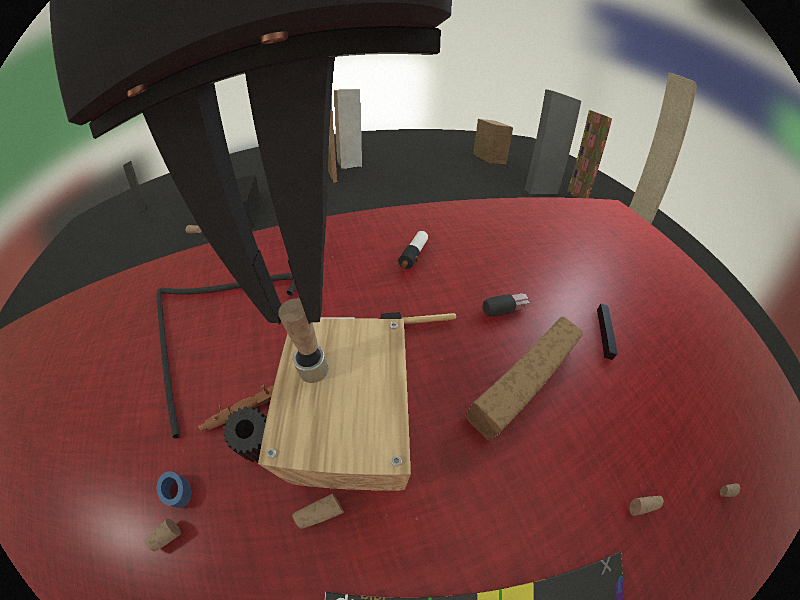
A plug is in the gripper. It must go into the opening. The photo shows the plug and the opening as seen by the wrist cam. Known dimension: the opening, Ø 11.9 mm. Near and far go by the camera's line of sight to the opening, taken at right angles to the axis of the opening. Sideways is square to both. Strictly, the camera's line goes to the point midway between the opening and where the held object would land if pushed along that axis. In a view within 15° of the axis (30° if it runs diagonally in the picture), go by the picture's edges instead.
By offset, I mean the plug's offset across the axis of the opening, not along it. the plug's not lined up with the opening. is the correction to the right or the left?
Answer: to the left
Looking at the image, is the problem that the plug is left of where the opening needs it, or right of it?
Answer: It's right of it.
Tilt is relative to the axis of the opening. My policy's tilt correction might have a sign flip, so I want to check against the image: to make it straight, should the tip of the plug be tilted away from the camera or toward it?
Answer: The tip should be tilted toward the camera.
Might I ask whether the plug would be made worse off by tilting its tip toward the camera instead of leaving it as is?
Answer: No
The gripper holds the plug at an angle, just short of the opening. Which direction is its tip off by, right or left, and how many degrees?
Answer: Right, 2 degrees
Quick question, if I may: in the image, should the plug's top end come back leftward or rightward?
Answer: It should come back 2° rightward.
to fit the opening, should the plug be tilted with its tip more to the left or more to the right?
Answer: left
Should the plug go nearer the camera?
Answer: Yes
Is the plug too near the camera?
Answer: No
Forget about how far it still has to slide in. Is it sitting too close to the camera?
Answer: No
